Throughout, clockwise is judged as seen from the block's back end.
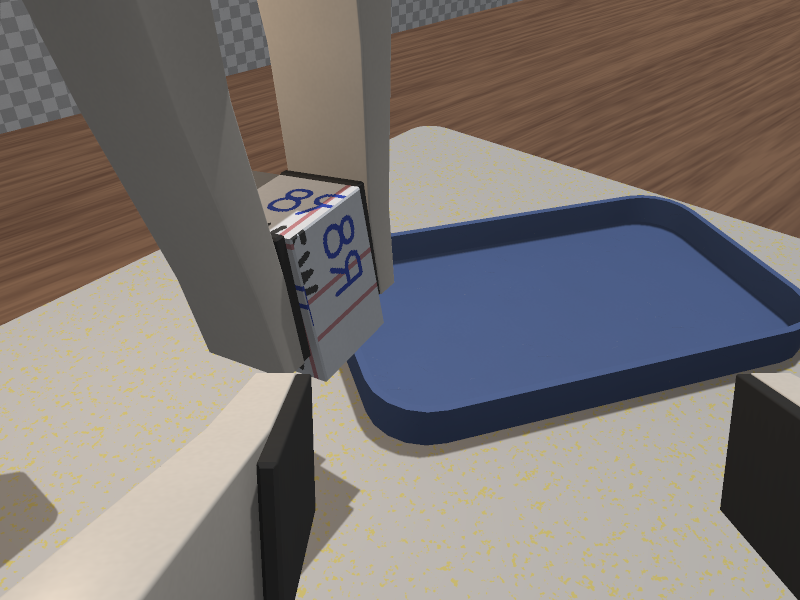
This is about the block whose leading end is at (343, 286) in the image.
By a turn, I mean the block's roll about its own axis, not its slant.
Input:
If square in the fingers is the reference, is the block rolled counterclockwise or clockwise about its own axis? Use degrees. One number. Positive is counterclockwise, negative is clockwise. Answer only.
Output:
-2
